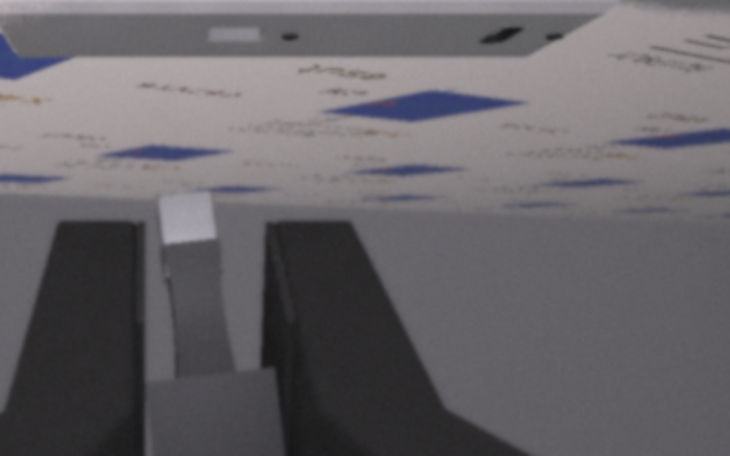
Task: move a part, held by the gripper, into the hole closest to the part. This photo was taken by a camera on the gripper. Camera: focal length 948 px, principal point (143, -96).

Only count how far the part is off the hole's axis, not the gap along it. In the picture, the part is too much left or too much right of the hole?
Too much left
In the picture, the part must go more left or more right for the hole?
More right
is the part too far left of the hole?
yes
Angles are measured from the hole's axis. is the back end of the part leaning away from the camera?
no
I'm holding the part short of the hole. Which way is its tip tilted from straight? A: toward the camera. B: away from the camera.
B
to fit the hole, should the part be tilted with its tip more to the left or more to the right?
right
